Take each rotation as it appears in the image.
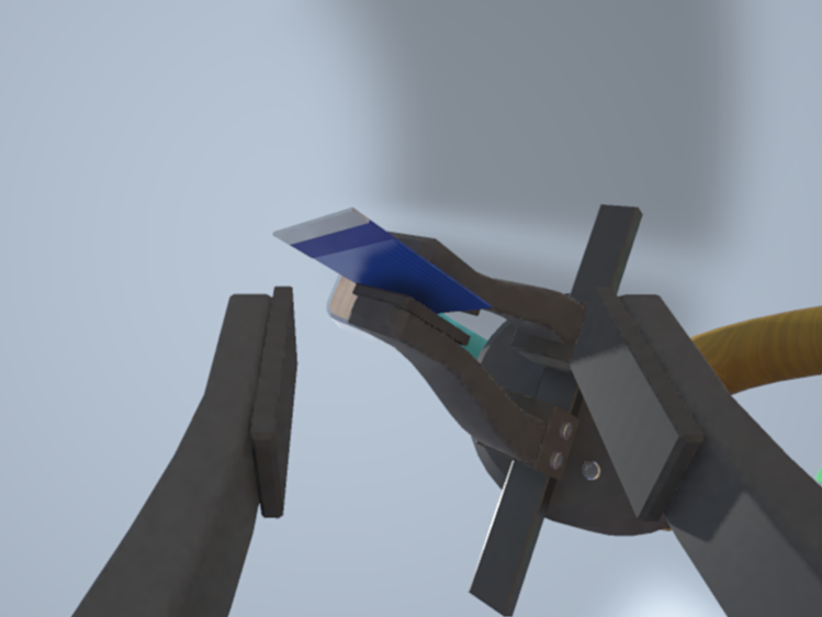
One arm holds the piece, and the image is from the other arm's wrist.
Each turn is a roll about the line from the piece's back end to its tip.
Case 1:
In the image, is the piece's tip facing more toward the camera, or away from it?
toward
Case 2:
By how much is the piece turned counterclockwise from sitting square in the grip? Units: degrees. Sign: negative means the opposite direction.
+17
